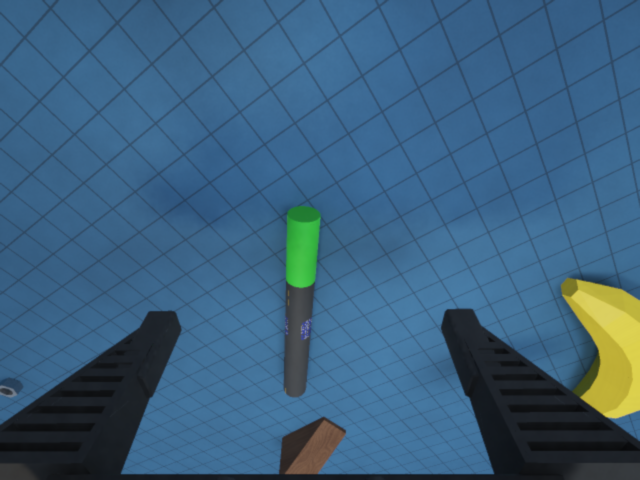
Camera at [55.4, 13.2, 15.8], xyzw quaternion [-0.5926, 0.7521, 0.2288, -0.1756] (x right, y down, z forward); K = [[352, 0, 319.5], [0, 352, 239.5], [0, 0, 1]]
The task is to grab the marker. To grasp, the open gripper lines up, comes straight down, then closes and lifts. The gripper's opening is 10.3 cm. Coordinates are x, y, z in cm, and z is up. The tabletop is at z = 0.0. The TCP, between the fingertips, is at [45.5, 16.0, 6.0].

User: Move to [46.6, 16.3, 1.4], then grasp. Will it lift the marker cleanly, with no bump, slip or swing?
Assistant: No
